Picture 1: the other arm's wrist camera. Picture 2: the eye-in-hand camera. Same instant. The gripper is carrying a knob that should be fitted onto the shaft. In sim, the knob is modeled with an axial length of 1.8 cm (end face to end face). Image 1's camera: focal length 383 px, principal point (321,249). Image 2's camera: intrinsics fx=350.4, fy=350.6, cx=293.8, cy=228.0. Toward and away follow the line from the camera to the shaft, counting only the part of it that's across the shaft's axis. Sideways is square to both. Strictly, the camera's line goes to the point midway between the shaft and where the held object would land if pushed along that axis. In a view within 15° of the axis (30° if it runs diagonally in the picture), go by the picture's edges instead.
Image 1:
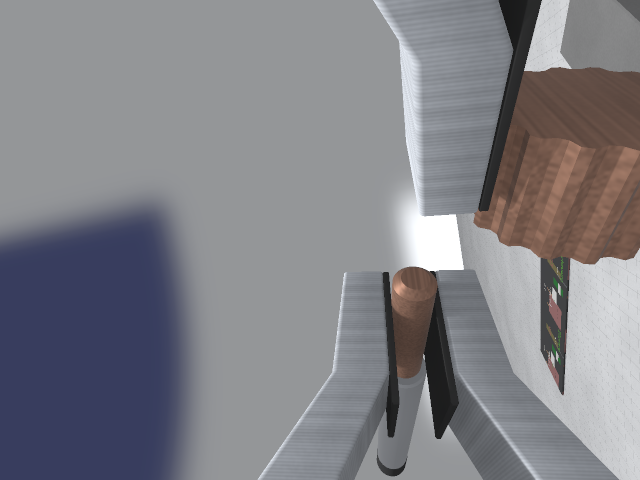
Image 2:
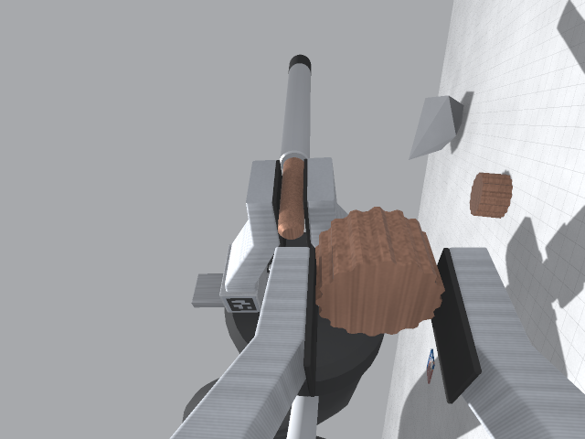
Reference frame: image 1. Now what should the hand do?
Swing the knob's rear end 2 deg to the right and 5 deg nearer to the camera, pivoting on its leading end. Shift the knob 18.9 mm to the left and 15.3 mm nearer to the camera. Then slide it straight on.
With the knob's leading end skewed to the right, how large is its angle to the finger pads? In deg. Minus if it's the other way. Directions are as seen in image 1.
-2
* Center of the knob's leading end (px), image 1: (553,203)
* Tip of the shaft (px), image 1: (415,278)
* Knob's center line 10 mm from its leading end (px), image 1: (573,151)
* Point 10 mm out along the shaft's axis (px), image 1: (420,241)
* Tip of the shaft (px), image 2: (290,234)
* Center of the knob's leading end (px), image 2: (370,249)
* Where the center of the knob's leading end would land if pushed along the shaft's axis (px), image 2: (365,218)
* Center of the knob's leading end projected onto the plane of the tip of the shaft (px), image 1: (532,250)
